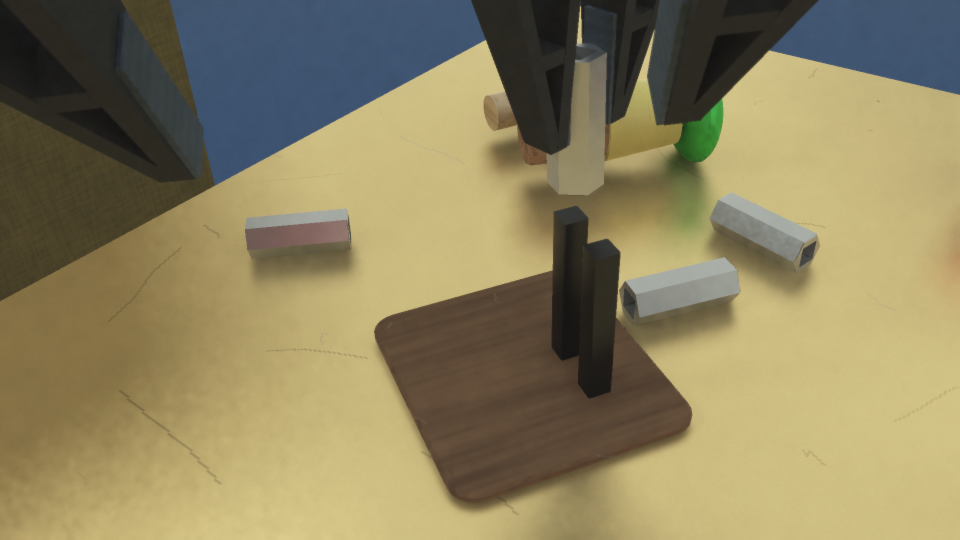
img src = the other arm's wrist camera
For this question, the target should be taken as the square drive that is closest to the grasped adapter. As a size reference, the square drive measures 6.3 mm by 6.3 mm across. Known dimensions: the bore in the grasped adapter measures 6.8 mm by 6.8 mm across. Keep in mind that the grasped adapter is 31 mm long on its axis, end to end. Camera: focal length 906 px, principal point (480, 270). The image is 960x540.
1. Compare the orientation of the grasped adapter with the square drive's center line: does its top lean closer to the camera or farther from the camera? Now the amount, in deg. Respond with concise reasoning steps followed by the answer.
Lower end at (575, 184)
20 mm back along its center line: (575, 101)
If it were straight, that would be at (577, 103)
The difference has a component of 2.2 px farther from the camera
At about 2.09 px/mm, that's 2.2 / 2.09 = 1.1 mm
Its top leans asin(1.1 / 20) = 3° that way, so its lower end points closer to the camera
So: 3° farther
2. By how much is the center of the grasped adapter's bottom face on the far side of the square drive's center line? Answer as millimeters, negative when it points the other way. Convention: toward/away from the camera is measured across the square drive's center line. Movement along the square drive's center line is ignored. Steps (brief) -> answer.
Lower end at (575, 184), square drive at (571, 215)
Gap along the axis ≈ 9.3 mm
Pushed straight on, it lands at (574, 218)
Its miss has a component of 3.4 px closer to the camera
Scale that way ≈ 2.35 px/mm
Offset = 3.4 / 2.35 = 1.4 mm
So: -1.4
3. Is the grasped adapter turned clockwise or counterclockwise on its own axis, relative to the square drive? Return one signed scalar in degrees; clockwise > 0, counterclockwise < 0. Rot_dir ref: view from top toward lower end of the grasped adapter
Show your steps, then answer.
Across its lower end, its midline runs from (555, 177) to (596, 190)
Matched to the square drive, that would run from (564, 174) to (586, 194)
So it's rolled about 29° counterclockwise
So: -29
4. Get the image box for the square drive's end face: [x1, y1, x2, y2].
[552, 205, 589, 225]
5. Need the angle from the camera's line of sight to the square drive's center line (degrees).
57
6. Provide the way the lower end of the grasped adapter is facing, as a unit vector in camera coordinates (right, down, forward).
[0.06, 0.83, 0.55]
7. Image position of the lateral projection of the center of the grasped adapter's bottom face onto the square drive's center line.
(572, 180)
